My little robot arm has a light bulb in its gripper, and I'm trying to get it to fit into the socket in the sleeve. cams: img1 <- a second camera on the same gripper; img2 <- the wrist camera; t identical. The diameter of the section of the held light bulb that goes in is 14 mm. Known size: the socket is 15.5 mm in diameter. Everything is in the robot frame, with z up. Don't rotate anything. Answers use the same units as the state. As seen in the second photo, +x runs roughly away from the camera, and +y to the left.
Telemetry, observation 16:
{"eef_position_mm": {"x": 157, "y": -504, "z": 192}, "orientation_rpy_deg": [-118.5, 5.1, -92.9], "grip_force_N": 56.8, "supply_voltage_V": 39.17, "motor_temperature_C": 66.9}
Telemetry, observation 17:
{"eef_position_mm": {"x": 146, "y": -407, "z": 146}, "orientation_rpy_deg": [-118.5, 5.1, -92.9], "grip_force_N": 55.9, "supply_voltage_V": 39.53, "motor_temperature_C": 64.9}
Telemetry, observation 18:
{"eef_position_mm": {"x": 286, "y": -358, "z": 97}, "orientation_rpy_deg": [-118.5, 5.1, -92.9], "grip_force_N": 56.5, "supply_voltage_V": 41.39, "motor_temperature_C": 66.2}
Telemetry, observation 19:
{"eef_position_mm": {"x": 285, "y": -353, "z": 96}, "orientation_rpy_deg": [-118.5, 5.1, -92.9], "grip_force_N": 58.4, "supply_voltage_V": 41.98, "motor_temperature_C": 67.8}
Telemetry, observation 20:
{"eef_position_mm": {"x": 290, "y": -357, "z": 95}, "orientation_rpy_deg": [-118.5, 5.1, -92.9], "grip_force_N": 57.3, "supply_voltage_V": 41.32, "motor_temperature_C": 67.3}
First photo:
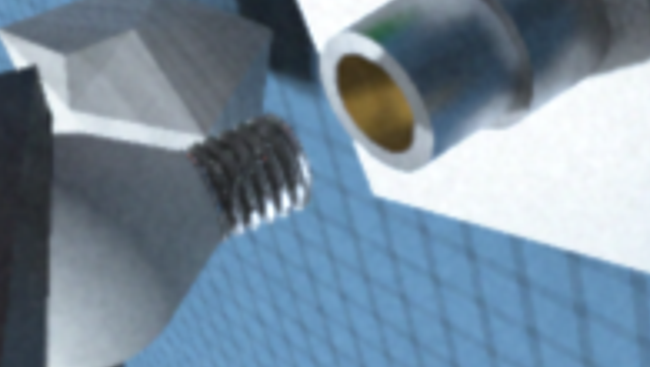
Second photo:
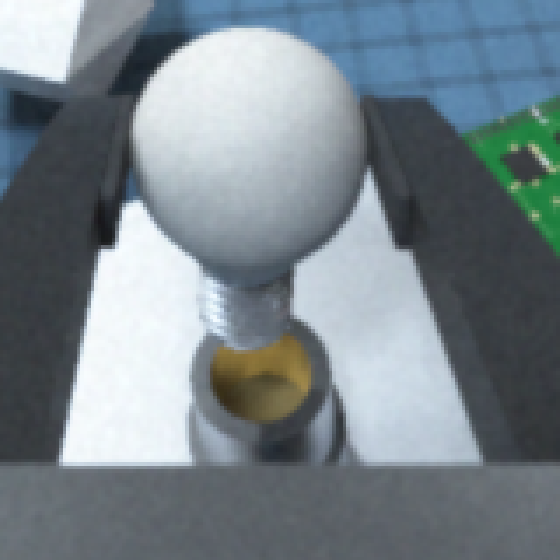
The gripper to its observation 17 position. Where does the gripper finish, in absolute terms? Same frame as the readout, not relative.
{"x": 146, "y": -407, "z": 146}
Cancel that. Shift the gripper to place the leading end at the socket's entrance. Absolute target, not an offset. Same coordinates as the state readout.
{"x": 288, "y": -358, "z": 81}
